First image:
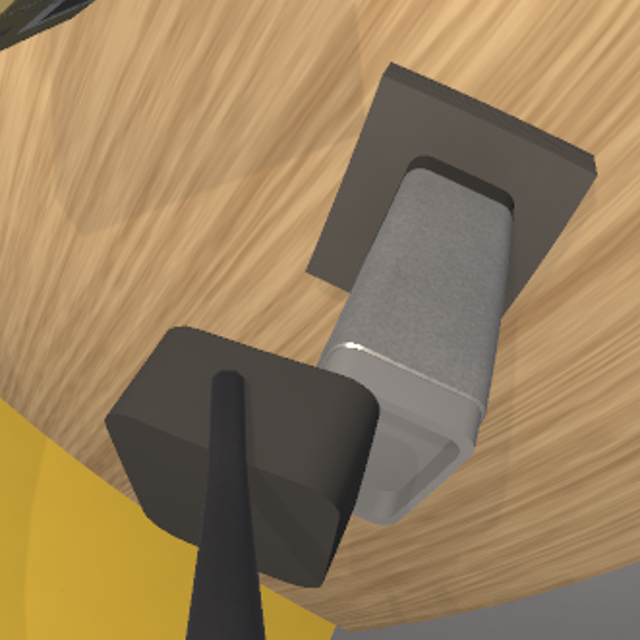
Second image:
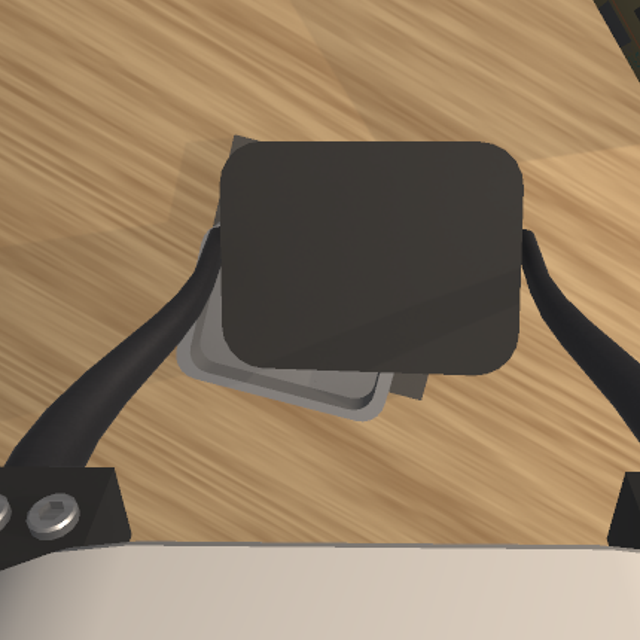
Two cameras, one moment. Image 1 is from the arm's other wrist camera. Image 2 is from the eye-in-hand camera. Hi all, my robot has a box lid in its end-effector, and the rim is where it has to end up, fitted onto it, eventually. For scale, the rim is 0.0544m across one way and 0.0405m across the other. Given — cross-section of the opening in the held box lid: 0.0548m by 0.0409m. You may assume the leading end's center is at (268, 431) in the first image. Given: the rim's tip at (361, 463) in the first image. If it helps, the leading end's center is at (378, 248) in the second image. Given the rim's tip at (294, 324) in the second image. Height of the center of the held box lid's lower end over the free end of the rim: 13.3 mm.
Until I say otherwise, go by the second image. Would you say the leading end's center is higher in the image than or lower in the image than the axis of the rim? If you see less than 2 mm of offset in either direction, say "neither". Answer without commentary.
Higher

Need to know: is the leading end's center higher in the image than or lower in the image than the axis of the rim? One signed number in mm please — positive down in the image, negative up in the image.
-20

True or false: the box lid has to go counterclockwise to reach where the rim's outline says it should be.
False.

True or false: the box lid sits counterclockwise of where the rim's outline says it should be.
True.

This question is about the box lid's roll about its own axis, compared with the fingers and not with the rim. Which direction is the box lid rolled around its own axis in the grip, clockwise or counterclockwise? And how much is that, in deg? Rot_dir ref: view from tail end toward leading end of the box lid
0°

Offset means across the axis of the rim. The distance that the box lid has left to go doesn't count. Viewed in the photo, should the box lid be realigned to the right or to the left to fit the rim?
Left

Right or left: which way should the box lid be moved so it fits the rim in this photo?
left

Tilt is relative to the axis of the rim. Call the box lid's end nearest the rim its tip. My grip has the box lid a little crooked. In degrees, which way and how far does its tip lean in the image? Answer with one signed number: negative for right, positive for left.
-5°

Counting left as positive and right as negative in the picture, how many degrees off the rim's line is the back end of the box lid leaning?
5°
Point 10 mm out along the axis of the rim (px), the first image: (349, 494)
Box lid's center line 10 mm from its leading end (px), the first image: (249, 468)
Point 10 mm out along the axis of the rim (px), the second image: (288, 332)
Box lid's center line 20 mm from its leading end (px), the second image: (369, 257)
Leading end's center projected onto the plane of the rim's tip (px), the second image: (379, 243)
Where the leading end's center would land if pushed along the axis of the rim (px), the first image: (290, 389)
